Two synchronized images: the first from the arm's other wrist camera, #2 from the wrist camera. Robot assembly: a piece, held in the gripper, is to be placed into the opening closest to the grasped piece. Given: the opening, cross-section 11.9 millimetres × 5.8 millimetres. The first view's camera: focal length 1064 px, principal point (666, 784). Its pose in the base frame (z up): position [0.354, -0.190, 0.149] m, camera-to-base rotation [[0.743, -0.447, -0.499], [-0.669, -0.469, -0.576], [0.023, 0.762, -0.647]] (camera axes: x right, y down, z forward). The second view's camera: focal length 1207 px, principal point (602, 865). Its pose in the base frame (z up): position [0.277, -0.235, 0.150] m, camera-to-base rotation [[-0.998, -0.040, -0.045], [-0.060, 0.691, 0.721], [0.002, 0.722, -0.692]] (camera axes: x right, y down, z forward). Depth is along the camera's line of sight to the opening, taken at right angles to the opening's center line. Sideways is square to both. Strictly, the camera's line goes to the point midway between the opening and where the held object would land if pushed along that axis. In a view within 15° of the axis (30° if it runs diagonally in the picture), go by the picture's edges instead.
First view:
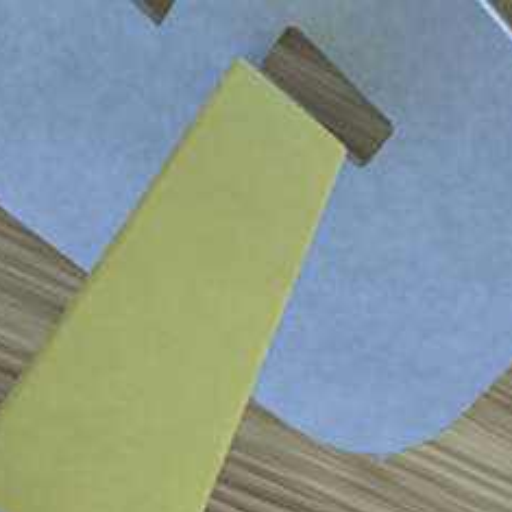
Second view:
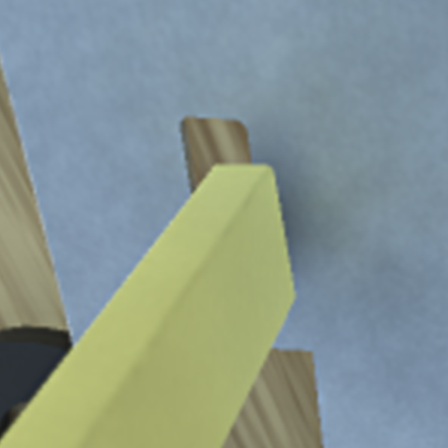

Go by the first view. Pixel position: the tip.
(280, 126)
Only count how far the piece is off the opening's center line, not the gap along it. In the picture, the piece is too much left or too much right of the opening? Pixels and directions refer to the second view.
Too much right
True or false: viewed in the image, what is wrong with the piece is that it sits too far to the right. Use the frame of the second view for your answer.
True
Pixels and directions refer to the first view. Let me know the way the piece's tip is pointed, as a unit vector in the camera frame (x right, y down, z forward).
[-0.04, -0.76, 0.65]
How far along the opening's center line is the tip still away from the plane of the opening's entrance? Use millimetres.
4.3 mm
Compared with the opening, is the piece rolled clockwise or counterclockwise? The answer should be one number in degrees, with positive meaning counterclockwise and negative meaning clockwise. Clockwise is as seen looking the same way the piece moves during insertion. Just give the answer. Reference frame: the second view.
3
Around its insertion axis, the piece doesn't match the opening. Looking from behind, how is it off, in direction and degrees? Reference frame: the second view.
Counter-clockwise by 3°
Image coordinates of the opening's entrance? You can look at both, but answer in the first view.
(327, 100)
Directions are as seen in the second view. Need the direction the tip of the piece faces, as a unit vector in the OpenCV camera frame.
[0.01, -0.71, 0.70]
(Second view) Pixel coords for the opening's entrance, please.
(223, 193)
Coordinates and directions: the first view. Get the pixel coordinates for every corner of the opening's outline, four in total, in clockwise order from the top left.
(290, 21), (396, 128), (361, 171), (256, 70)
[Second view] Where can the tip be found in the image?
(255, 236)
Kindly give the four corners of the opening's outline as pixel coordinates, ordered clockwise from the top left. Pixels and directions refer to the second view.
(177, 116), (246, 120), (265, 265), (202, 261)
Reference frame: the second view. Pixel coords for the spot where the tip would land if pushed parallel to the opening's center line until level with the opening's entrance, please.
(264, 219)
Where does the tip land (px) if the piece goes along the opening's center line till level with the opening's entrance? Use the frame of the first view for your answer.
(290, 110)
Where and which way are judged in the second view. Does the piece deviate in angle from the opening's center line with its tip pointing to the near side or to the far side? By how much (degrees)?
0 deg
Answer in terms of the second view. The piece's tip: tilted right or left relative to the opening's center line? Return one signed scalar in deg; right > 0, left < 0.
1
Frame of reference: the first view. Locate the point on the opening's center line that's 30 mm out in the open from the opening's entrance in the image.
(257, 232)
